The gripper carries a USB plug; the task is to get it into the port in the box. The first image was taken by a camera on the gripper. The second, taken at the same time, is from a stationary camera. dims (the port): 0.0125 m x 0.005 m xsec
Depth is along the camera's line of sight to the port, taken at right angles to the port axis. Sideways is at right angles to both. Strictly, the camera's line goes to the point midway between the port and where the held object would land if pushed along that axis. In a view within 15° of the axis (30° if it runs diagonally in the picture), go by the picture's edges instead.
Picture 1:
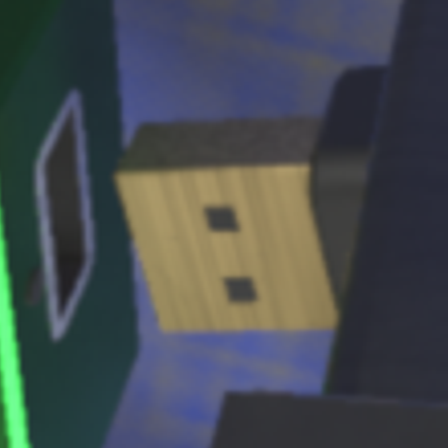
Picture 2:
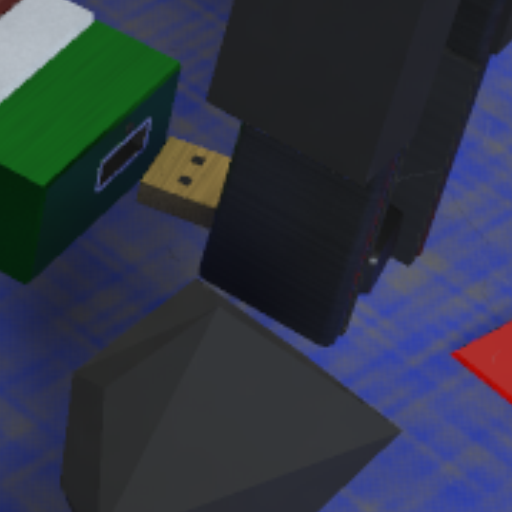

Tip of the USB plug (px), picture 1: [148, 227]
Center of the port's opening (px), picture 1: [65, 214]
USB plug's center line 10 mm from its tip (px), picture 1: [313, 223]
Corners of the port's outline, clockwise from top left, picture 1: [72, 102], [87, 261], [58, 326], [41, 163]
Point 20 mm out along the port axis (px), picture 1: [401, 251]
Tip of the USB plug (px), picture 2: [152, 168]
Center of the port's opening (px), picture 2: [123, 154]
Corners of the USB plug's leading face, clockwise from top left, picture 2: [169, 134], [165, 157], [135, 203], [140, 180]
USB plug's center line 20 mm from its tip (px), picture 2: [281, 215]
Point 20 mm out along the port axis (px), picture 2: [240, 215]
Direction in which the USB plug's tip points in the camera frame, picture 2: [-0.87, -0.34, 0.35]
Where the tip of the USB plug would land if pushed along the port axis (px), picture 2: [123, 153]
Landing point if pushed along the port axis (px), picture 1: [64, 218]
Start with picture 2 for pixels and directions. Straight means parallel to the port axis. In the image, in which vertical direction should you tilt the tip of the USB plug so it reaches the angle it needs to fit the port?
Up
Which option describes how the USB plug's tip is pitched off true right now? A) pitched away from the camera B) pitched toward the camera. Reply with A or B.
B
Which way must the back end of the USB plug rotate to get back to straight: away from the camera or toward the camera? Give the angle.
Toward the camera, 7°
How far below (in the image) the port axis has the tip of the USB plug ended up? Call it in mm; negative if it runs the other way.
0
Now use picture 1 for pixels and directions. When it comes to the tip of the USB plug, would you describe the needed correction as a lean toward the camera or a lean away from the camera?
Toward
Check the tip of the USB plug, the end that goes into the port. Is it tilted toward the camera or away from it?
Away from it
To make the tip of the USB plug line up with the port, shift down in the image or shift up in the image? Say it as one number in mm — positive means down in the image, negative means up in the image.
0
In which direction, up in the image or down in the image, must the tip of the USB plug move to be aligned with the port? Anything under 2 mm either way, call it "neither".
neither
